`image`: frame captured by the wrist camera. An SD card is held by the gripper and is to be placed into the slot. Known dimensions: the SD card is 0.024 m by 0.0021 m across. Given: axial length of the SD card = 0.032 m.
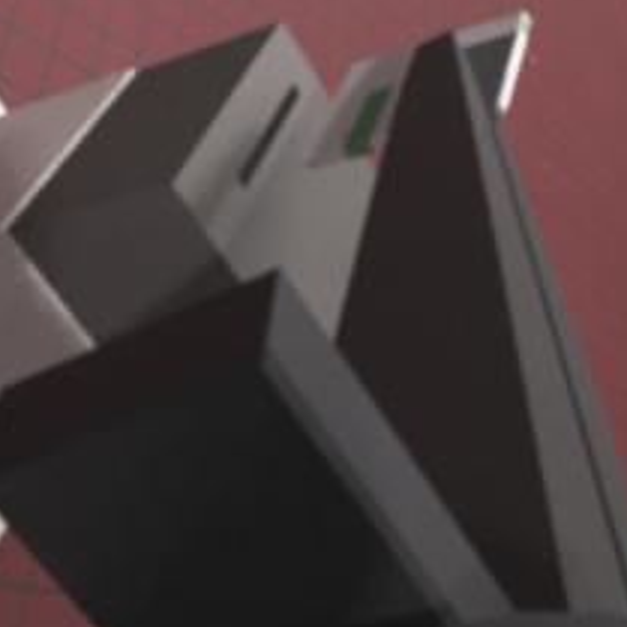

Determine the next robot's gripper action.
It's lined up and straight, so guide it straight in.
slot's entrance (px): (270, 132)
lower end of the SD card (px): (331, 114)
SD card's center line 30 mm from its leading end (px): (502, 65)
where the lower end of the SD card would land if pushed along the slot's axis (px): (271, 131)
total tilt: 0°
